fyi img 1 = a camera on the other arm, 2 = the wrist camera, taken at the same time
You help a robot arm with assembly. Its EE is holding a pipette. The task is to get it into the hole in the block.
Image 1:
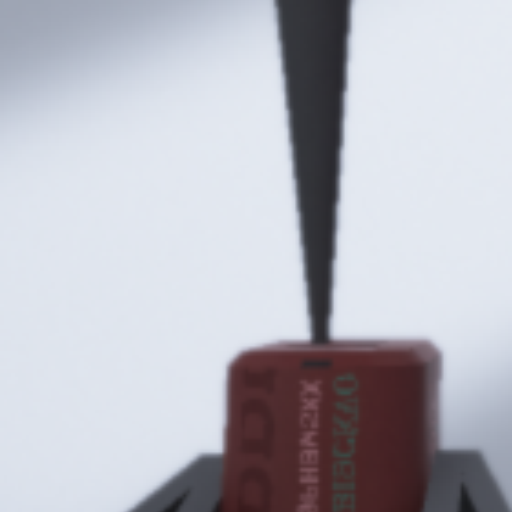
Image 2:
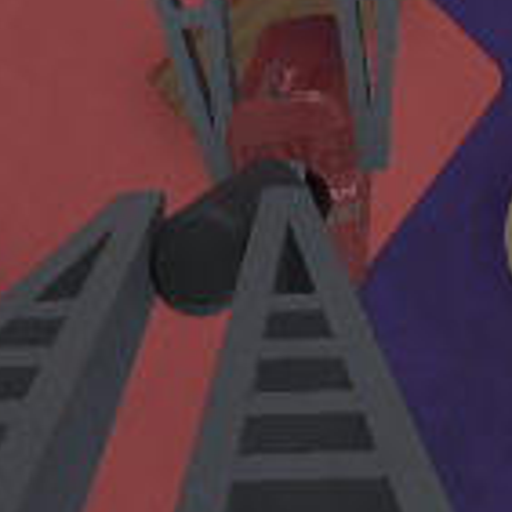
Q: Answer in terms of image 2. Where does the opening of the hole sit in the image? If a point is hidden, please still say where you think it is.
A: (298, 202)
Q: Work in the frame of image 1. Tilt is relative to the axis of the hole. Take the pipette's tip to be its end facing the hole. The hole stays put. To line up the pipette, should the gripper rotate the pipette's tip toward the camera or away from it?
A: Rotate the tip 14° toward the camera.
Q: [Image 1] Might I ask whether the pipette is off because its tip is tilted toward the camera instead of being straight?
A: No
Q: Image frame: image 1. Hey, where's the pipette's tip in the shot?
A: (320, 342)
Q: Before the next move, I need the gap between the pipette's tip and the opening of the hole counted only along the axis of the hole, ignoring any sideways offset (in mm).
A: 0 mm
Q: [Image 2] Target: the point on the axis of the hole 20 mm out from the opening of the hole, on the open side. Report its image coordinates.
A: (288, 254)
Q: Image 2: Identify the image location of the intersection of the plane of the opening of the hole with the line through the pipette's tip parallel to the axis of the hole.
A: (298, 166)
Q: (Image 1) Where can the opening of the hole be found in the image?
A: (337, 344)
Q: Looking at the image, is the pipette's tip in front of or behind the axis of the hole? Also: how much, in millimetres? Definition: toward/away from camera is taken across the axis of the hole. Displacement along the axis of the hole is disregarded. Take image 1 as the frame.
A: in front, 5 mm
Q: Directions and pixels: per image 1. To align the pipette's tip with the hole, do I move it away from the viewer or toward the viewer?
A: away
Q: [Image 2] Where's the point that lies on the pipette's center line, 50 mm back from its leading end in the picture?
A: (260, 203)
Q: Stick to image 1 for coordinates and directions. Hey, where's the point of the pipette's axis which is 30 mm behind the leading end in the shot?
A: (314, 34)
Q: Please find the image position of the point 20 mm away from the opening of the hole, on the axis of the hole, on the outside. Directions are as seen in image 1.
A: (341, 142)
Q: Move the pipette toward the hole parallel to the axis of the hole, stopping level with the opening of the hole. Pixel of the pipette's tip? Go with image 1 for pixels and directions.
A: (320, 346)
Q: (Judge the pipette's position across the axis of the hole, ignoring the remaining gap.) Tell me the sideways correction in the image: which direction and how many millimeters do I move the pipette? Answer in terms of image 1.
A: Right, 2 mm
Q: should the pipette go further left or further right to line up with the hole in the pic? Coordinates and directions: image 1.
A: further right
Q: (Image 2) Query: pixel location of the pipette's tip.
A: (298, 167)
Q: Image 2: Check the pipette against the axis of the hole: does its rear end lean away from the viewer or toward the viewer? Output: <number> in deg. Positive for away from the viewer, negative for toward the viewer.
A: -14
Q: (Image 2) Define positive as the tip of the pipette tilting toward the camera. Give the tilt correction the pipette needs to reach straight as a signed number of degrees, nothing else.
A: 14
